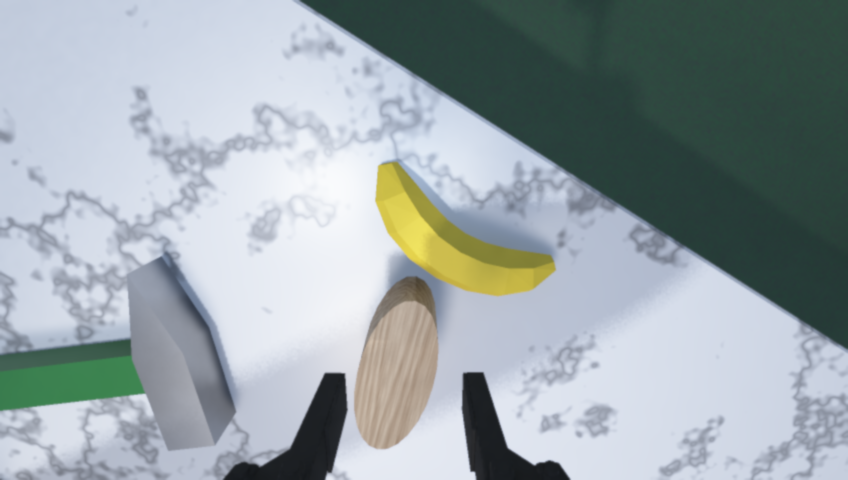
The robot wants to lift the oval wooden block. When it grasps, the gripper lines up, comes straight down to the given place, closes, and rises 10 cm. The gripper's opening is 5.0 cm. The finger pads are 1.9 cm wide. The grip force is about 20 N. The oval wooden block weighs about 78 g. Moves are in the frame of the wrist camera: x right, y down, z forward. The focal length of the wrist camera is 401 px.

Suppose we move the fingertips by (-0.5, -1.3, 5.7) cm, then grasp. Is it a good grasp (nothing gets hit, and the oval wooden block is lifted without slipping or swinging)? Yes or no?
Yes
